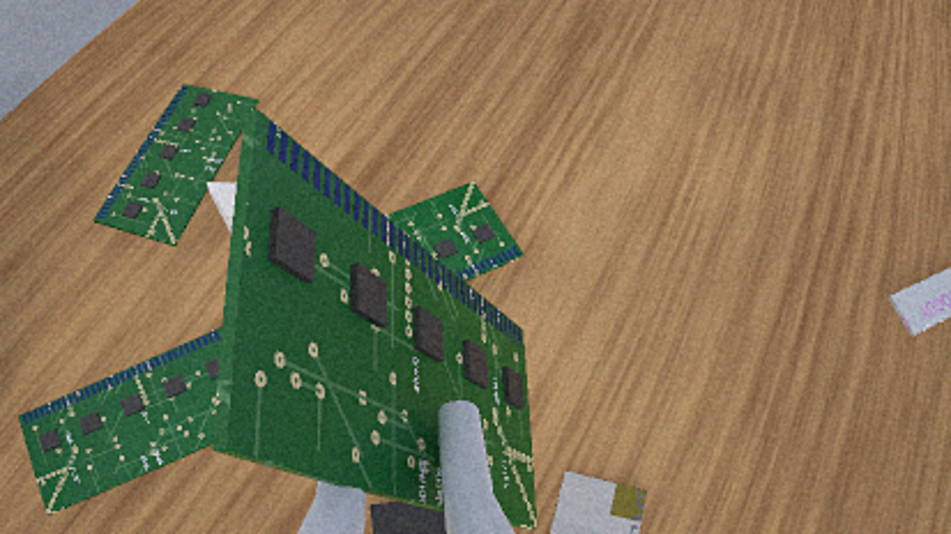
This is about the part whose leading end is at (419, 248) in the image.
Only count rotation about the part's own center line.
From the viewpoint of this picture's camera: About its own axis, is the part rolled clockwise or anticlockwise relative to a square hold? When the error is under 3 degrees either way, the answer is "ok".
Anticlockwise
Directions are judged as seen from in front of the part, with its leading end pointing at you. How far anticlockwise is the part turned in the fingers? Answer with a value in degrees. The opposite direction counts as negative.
-29
